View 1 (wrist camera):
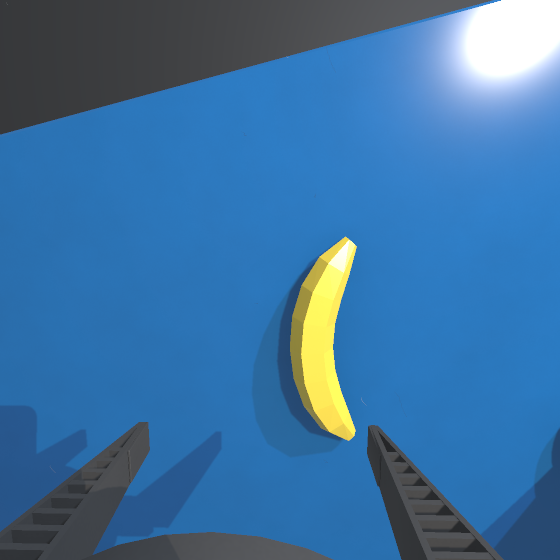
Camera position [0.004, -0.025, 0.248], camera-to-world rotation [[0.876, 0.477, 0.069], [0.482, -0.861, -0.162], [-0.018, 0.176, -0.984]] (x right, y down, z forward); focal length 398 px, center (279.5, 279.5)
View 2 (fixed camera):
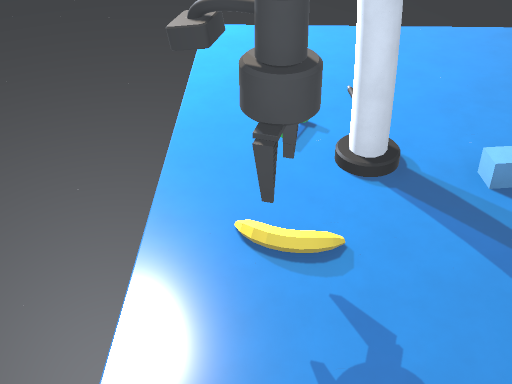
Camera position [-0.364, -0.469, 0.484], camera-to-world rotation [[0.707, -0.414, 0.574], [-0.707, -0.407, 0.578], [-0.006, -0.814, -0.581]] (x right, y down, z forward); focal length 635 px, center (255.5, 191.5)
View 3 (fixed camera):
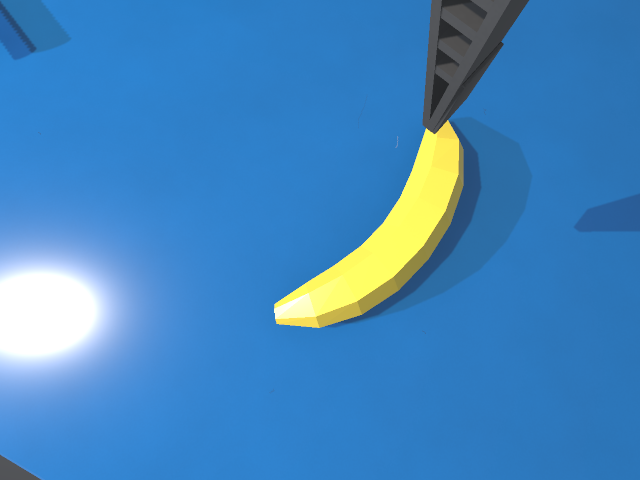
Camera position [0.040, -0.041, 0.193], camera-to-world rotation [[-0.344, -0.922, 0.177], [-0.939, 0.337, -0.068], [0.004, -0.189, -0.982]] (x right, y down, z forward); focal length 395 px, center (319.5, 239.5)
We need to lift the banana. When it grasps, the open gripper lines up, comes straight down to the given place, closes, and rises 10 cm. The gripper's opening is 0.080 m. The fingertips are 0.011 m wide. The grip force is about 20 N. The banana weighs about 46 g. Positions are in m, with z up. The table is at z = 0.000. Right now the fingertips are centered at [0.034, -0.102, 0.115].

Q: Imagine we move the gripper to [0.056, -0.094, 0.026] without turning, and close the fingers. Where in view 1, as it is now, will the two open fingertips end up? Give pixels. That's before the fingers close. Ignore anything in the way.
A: [240, 356] and [376, 358]

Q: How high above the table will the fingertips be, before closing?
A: 0.026 m

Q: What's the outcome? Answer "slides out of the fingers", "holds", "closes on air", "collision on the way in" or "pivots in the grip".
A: closes on air

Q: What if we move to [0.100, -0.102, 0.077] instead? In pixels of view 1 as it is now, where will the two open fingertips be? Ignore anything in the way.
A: [300, 453] and [471, 456]

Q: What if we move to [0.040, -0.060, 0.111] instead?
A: [216, 344] and [439, 346]

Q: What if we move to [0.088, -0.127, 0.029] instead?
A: [260, 430] and [394, 432]

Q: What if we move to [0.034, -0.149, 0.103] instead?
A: [110, 510] and [302, 514]
